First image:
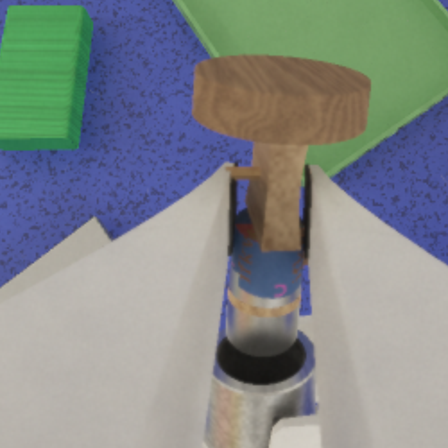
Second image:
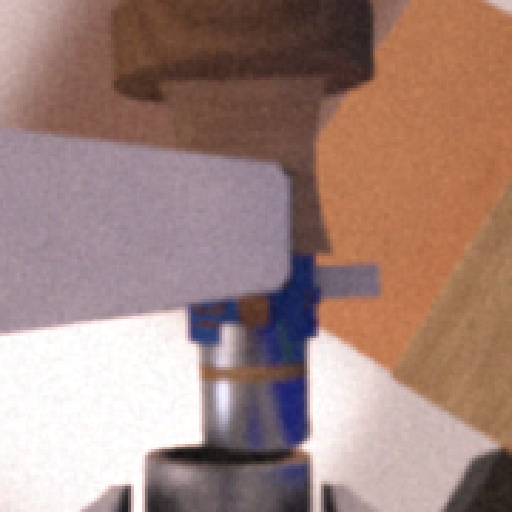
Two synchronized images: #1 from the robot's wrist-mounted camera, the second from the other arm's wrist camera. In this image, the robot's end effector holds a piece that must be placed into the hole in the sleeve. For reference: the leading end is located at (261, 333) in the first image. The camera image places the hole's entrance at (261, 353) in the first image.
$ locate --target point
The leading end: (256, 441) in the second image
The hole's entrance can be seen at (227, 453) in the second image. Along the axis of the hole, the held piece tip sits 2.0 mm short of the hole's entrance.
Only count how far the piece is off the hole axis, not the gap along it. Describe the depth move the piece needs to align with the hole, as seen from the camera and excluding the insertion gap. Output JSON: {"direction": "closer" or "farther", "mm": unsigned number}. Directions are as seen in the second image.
{"direction": "farther", "mm": 0.7}
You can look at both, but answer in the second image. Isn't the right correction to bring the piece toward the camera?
No
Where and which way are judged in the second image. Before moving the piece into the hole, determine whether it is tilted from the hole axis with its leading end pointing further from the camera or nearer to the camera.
Further
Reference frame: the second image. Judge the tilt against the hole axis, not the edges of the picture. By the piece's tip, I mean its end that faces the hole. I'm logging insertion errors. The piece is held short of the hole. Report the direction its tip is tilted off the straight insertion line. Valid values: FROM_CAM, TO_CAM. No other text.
FROM_CAM
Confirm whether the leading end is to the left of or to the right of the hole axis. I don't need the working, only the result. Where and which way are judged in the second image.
Right
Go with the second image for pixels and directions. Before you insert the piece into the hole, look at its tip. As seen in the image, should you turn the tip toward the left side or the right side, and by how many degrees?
The left side, 2.1 degrees
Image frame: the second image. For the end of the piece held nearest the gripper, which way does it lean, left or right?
left
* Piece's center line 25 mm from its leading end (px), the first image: (269, 240)
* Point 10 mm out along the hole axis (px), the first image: (262, 314)
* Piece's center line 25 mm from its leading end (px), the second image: (250, 284)
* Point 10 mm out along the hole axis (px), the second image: (227, 390)
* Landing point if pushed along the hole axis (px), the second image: (256, 453)
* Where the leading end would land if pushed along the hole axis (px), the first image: (260, 340)
